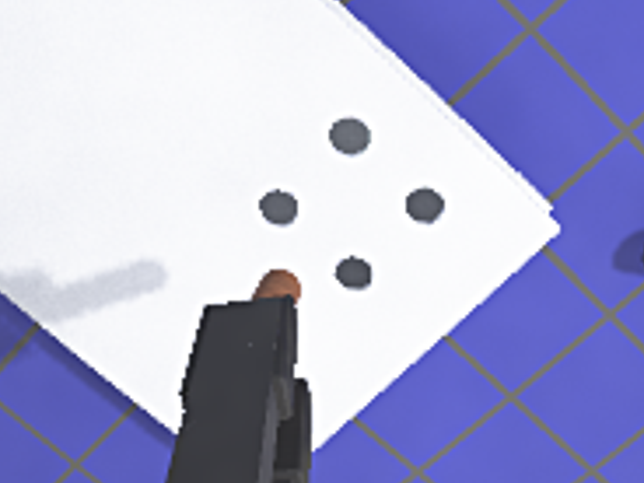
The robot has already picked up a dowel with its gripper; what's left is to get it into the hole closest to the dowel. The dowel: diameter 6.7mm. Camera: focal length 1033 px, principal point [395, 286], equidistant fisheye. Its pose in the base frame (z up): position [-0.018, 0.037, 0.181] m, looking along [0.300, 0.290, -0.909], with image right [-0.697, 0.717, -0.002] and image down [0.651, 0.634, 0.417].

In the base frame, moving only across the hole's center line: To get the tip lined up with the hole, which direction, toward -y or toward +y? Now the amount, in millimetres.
-y, 4.1 mm
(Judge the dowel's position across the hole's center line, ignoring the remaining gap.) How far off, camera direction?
1.5 mm too far from the camera.
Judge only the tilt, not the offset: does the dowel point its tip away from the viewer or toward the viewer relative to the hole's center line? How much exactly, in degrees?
Hard to tell from this view: probably between 19 degrees toward and 34 degrees away. I'd look again from closer, or from another side.
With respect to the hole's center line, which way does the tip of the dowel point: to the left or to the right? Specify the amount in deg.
Can't tell exactly from this view: probably between 10 degrees left and 39 degrees right. I'd look again from closer, or from another side.
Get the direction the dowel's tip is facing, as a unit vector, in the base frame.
[-0.08, 0.08, -0.99]
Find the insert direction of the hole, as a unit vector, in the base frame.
[0.00, 0.00, -1.00]
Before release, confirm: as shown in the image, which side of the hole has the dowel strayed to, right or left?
Right
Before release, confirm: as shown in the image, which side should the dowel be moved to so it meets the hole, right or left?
Left
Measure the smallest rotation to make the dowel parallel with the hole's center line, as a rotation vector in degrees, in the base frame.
[-4, -5, 0]
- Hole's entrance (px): [277, 209]
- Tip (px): [281, 287]
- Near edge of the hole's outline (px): [282, 190]
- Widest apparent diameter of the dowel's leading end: 44 px
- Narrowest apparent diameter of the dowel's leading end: 38 px
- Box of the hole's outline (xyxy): [257, 190, 298, 228]
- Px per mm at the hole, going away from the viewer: 5.3
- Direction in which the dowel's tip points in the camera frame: [0.12, -0.42, 0.90]
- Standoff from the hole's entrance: 27.0 mm
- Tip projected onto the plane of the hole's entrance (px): [296, 223]
